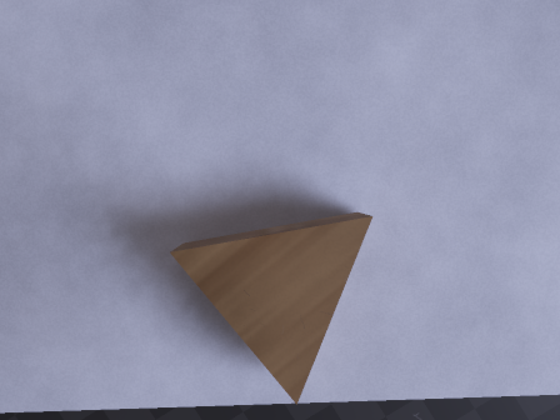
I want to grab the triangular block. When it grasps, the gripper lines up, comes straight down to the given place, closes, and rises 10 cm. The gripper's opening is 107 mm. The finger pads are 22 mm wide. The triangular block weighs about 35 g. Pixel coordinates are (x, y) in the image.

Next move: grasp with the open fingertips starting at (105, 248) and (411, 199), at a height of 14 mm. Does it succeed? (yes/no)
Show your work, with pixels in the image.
Way in: clear.
The fingers overlap it by 19 mm from their tips.
Width at the pads: 64 mm
Once gripped, the pads press on it head-on.
Weight: about 35 g
Center of mass: (278, 283), 17 mm horizontally from the middle of where it's gripped
The pads can hold that.
Answer: yes
